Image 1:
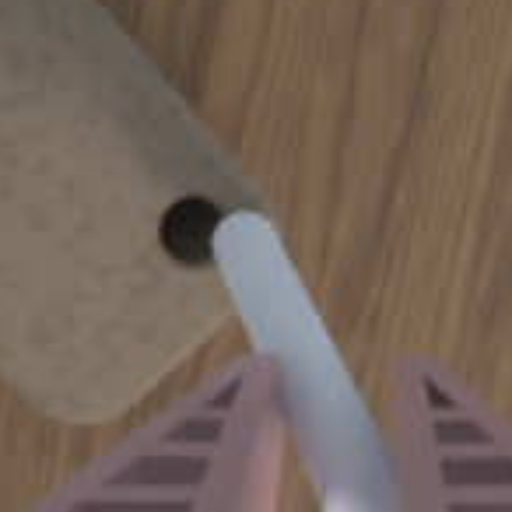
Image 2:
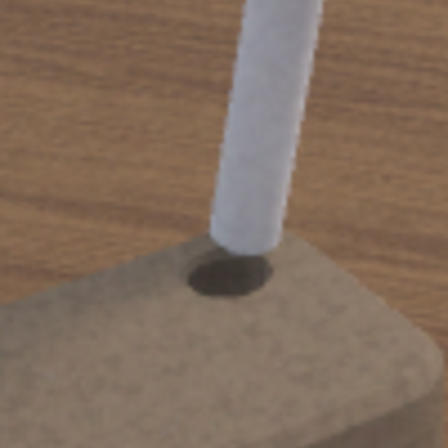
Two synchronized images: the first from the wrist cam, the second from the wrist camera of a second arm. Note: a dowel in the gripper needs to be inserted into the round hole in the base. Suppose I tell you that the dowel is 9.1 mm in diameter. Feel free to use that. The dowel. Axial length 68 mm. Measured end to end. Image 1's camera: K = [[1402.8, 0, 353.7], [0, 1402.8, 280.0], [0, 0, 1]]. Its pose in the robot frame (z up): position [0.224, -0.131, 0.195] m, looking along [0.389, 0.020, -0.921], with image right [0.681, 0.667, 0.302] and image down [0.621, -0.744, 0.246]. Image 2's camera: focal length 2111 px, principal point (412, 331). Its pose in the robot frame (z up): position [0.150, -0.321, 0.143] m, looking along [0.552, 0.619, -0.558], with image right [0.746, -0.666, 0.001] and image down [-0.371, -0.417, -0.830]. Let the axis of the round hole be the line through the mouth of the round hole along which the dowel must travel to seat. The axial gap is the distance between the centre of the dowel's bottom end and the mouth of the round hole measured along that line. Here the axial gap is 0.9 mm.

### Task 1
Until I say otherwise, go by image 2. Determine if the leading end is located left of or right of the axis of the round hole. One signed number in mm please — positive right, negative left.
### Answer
2.4

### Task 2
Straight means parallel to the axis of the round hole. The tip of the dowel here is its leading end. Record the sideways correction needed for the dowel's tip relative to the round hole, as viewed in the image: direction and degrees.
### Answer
Right, 10°

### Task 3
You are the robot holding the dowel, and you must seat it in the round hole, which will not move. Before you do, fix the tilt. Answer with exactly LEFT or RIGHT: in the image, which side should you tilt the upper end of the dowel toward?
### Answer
LEFT

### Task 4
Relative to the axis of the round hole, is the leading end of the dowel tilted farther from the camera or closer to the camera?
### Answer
Farther

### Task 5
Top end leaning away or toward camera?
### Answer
toward

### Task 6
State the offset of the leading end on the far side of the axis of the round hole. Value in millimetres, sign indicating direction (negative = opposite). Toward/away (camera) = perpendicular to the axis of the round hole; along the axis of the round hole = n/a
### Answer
6.6

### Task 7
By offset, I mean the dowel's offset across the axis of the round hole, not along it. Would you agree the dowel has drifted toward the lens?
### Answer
No
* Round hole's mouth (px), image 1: (193, 231)
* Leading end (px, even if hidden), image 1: (242, 238)
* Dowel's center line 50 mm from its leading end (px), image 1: (325, 415)
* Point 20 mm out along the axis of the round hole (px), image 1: (223, 264)
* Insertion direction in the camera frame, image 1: [-0.30, -0.25, 0.92]
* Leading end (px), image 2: (243, 238)
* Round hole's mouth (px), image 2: (226, 272)
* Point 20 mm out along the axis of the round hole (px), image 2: (218, 132)
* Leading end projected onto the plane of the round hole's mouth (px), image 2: (243, 244)
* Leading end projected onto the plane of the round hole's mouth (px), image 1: (240, 237)
